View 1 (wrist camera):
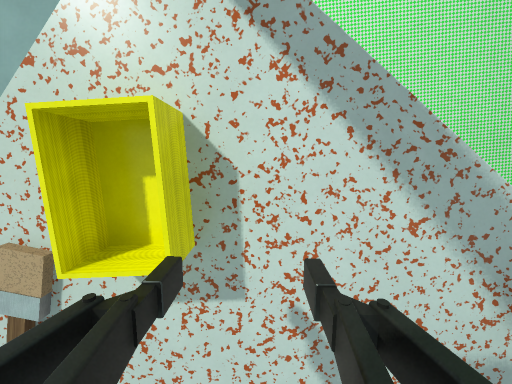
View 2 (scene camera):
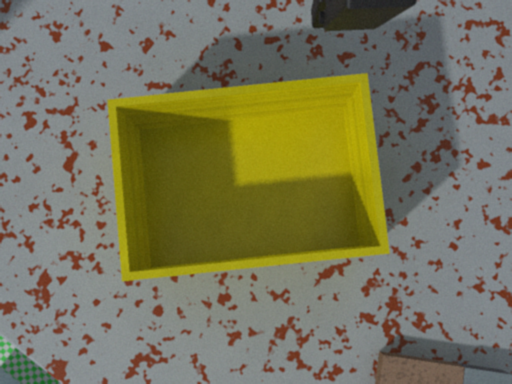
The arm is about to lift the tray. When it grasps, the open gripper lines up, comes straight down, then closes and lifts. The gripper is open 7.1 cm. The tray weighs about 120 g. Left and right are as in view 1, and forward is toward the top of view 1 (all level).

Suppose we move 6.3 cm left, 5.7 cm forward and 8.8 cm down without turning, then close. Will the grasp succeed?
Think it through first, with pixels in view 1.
Open fingertips: (145, 168) and (220, 168)
Their height above the table: 0.6 cm
Way in: clear.
The fingers overlap it by 5.4 cm from their tips.
Width at the pads: 0.4 cm
Once gripped, the pads press on it head-on.
Weight: about 120 g
Center of mass: (130, 186), 4.5 cm horizontally from the middle of where it's gripped
The pads can hold that.
Answer: Yes.
